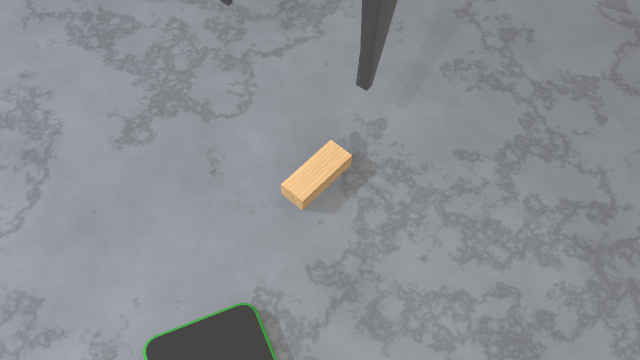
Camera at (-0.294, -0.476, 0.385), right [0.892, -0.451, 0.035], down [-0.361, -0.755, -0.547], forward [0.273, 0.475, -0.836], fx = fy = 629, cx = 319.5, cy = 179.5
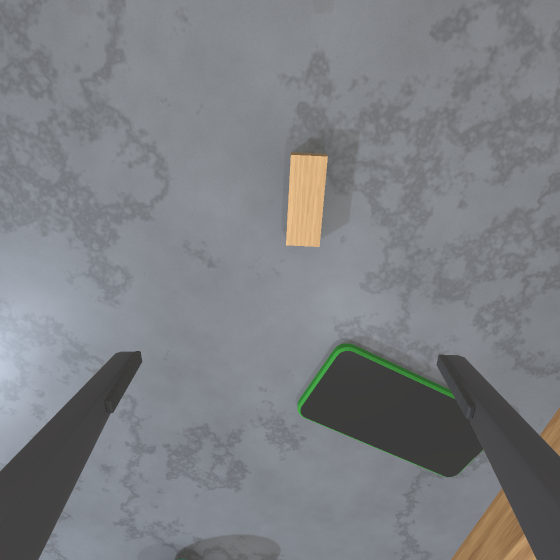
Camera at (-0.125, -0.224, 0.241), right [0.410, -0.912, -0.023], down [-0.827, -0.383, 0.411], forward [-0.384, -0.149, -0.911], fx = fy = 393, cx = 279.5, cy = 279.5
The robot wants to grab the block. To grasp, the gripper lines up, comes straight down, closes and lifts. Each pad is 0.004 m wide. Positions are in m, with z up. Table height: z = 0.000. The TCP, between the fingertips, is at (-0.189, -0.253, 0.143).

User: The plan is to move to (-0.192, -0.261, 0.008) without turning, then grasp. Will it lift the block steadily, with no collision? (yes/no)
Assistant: yes

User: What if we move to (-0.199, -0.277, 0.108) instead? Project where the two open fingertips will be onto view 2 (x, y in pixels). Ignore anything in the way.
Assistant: (220, 345) and (442, 347)

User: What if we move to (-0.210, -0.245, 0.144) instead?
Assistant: (99, 398) and (379, 402)

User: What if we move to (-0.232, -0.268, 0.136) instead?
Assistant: (156, 446) and (398, 450)

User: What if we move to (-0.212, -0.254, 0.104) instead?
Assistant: (161, 342) and (376, 345)

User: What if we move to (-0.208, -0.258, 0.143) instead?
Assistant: (140, 406) and (416, 410)

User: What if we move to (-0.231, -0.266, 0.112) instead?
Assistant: (169, 397) and (381, 400)

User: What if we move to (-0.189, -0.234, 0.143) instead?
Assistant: (78, 332) and (380, 335)
